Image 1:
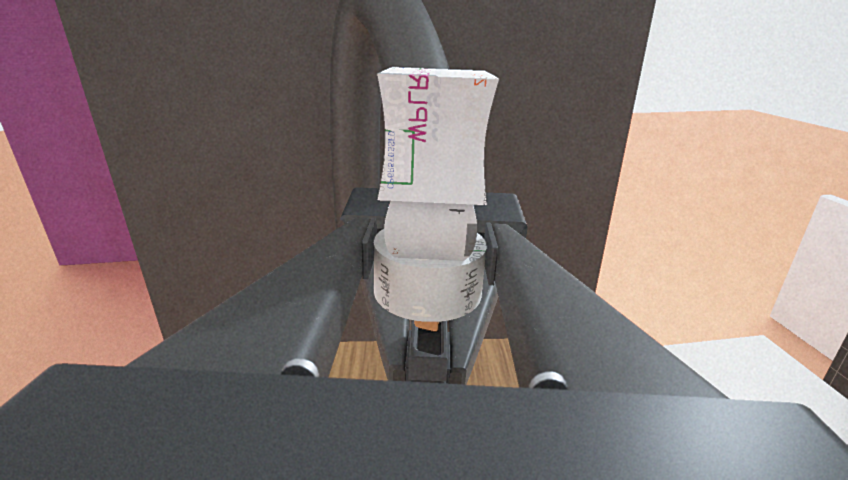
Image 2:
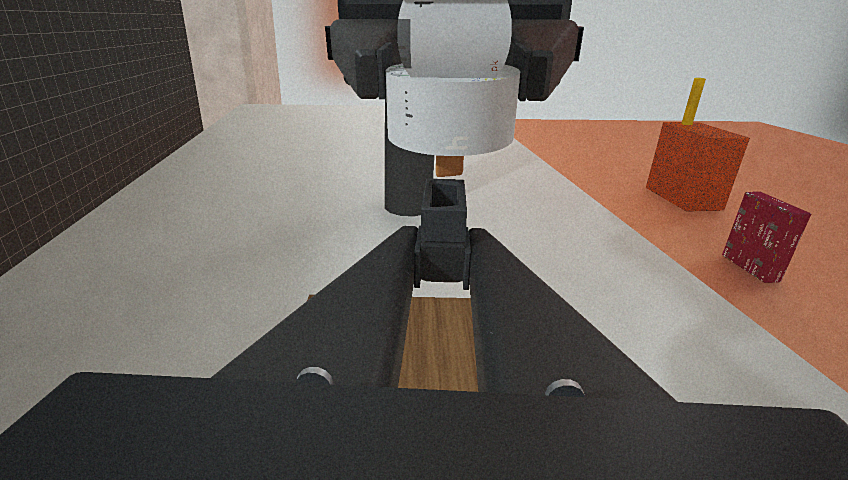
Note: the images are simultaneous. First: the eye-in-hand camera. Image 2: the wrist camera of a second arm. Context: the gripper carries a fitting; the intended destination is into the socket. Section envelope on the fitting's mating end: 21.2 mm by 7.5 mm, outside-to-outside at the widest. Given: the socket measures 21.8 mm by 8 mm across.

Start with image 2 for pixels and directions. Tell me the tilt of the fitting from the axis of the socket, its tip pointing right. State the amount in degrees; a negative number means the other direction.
0

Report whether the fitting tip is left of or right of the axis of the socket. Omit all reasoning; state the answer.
right

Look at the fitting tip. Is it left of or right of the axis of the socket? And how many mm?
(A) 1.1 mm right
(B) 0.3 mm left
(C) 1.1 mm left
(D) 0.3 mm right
A

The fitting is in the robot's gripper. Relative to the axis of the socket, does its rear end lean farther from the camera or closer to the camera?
closer

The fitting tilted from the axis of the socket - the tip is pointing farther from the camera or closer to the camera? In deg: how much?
farther, 3°

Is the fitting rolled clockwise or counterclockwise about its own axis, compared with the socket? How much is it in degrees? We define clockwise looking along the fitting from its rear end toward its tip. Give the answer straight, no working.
0°
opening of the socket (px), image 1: (429, 331)
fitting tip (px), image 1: (426, 312)
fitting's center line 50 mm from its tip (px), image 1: (433, 165)
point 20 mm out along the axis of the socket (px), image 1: (431, 281)
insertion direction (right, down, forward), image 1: [-0.03, 0.90, 0.44]
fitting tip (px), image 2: (449, 164)
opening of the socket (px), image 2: (444, 192)
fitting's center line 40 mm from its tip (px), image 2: (454, 9)
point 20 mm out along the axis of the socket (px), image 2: (447, 124)
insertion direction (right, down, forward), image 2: [-0.01, 0.90, 0.43]
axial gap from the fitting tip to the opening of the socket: 8.3 mm
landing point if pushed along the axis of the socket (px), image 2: (448, 191)
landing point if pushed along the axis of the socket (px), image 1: (425, 332)

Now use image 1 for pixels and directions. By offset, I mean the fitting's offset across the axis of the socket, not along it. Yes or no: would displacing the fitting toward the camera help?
No

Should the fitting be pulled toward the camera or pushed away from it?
pushed
